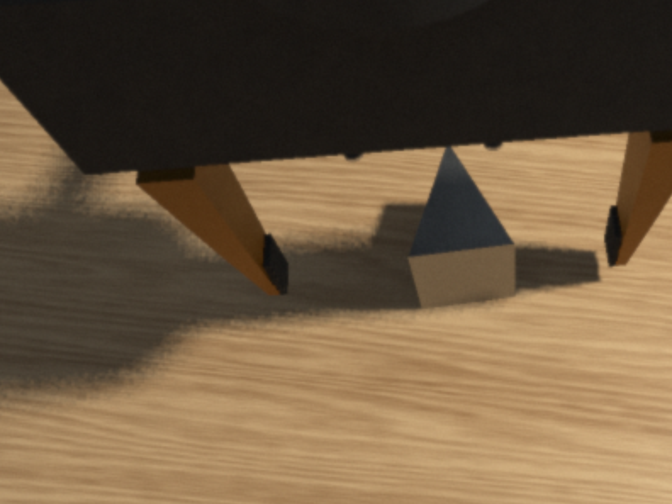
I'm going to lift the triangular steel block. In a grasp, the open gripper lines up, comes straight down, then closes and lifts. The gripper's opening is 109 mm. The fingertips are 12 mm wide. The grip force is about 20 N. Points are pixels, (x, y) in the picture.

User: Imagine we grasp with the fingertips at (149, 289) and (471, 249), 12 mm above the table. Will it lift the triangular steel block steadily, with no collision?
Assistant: No.
